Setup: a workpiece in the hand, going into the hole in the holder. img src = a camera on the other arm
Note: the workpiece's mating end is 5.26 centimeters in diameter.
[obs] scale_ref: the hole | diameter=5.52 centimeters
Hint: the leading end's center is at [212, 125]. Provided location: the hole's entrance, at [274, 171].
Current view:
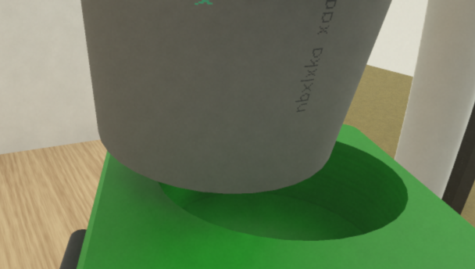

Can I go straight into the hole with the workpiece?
Not yet. Swing the workpiece's tail end 4° to the left and 7° away from the viewer, pivoting on its leading end. Shift the workpiece 15.0 mm to the right and 1.3 mm toward the viewer. Then slide it straight in.
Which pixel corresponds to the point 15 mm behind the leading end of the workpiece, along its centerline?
[220, 61]
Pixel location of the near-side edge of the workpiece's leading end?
[196, 190]
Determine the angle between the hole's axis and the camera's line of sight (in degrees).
64
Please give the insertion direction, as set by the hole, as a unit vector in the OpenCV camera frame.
[0.01, 0.88, 0.48]
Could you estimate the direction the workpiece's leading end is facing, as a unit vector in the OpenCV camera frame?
[-0.03, 0.81, 0.59]
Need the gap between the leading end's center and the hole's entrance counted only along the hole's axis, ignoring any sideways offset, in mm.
9.8
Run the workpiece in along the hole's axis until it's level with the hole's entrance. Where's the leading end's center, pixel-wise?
[211, 164]
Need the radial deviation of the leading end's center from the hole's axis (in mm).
15.0
